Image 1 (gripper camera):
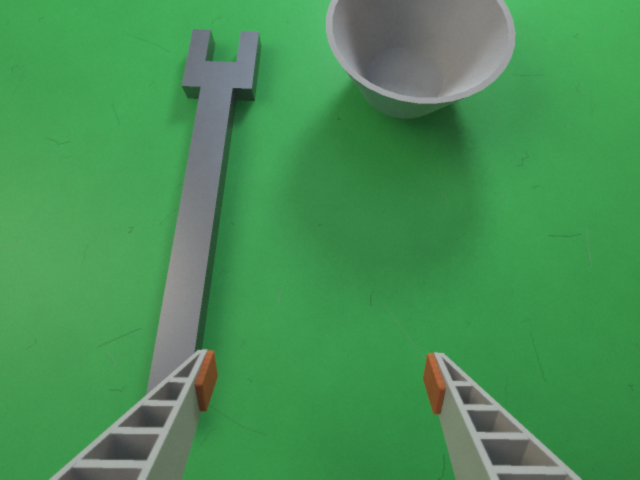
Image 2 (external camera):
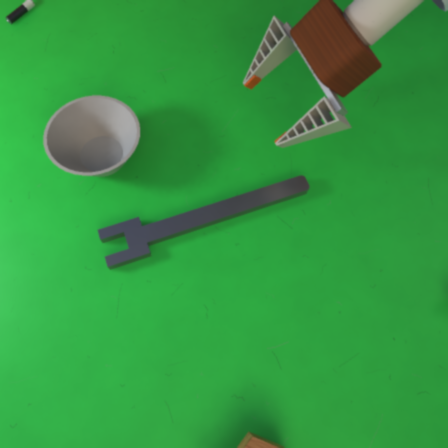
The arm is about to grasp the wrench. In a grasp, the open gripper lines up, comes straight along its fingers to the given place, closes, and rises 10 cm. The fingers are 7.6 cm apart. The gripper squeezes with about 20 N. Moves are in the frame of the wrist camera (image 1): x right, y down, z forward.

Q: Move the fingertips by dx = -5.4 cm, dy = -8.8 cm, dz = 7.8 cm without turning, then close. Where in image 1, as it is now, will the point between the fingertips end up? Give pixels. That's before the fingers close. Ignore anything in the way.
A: (224, 165)

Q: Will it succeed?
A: Yes
